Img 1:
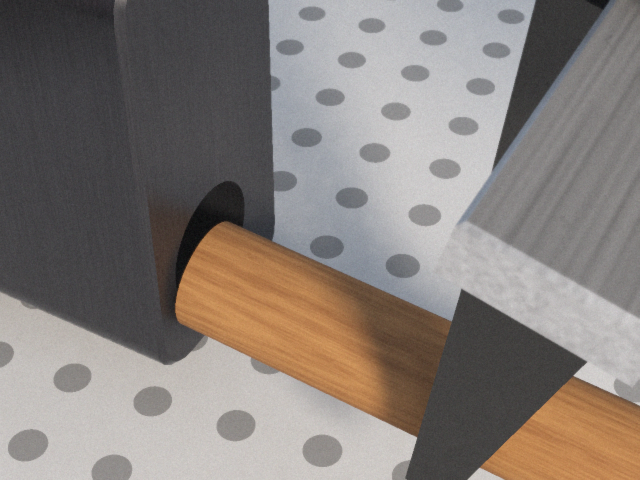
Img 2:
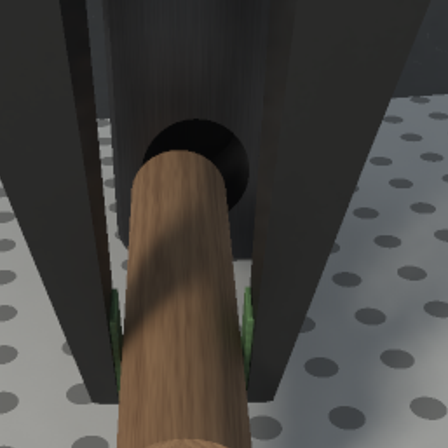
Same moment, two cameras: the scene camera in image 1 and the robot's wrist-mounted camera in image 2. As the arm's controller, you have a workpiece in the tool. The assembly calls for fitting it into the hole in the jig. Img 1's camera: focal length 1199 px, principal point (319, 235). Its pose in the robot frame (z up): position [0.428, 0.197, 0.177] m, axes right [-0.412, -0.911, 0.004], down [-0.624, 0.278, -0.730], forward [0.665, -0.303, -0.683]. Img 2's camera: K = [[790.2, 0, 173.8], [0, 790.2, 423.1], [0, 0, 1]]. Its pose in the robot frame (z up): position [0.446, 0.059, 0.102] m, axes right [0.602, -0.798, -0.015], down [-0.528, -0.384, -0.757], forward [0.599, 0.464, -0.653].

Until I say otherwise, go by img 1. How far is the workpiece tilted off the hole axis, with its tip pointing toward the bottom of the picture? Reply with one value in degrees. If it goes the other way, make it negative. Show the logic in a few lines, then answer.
Tip at (206, 273)
50 mm back along its center line: (469, 395)
If it were straight, that would be at (472, 380)
The difference has a component of 15.4 px toward the bottom of the picture
At about 6.26 px/mm, that's 15.4 / 6.26 = 2.5 mm
Its tail end leans asin(2.5 / 50) = 3° that way, so its tip points toward the top of the picture
Final answer: -3

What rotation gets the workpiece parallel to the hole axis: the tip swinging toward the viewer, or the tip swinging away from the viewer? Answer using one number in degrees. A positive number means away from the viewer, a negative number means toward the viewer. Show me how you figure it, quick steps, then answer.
If it were straight, the workpiece would be seen about 65° from end-on
It's seen about 69° from end-on
Its tail end leans 69 - 65 = 4° away from the viewer, so its tip points toward the viewer
Final answer: +4

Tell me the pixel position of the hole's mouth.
(211, 241)

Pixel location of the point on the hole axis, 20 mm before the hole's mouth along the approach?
(312, 281)

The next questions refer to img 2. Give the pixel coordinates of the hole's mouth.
(195, 173)

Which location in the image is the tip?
(178, 194)

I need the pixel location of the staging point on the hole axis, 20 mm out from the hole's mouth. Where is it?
(197, 217)

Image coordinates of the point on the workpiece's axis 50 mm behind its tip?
(181, 350)

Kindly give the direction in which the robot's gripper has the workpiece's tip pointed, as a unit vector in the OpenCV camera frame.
[-0.01, -0.71, 0.70]

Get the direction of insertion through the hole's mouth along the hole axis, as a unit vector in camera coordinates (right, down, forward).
[0.00, -0.65, 0.76]

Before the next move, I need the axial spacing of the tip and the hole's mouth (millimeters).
1.0 mm

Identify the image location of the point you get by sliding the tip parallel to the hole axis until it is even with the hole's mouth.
(178, 192)

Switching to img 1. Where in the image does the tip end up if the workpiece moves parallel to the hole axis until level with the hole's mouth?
(201, 271)
